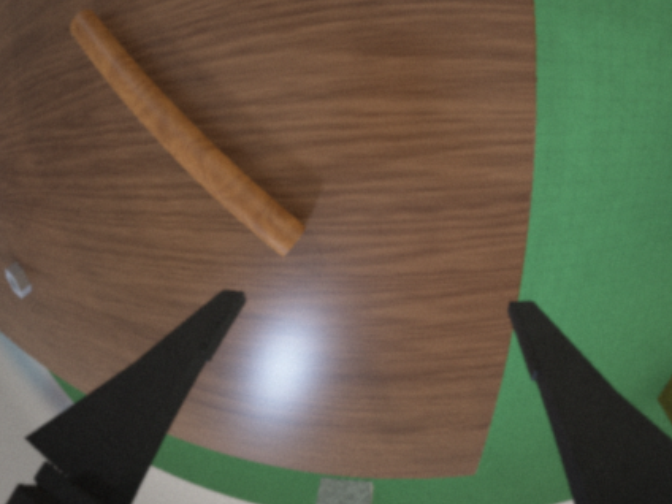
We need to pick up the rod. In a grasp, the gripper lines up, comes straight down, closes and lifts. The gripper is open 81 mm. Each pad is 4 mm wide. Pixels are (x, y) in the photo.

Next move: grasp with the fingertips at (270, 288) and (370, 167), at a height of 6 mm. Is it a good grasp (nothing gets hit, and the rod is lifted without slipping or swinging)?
No.
